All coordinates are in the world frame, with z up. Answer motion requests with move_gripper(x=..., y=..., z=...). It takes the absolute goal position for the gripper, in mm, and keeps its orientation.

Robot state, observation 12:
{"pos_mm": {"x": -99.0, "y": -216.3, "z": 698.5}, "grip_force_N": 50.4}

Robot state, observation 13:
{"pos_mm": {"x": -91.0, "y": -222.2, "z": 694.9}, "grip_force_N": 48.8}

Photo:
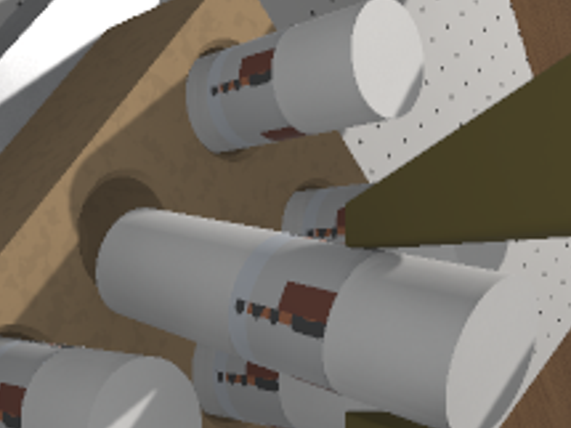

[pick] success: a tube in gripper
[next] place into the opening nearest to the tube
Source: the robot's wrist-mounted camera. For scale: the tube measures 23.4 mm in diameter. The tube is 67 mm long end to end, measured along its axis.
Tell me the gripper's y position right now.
-222.2
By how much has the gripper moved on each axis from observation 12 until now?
{"x": 8.0, "y": -5.9, "z": -3.6}
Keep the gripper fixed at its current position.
move_gripper(x=-91.0, y=-222.2, z=694.9)
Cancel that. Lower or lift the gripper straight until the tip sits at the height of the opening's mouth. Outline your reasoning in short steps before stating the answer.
Now at {"x": -91.0, "y": -222.2, "z": 694.9}
Move by {"x": 0.0, "y": 0.0, "z": -2.5}
x: -91.0 + 0.0 = -91.0
y: -222.2 + 0.0 = -222.2
z: 694.9 - 2.5 = 692.4
Answer: move_gripper(x=-91.0, y=-222.2, z=692.4)
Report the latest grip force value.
48.8 N
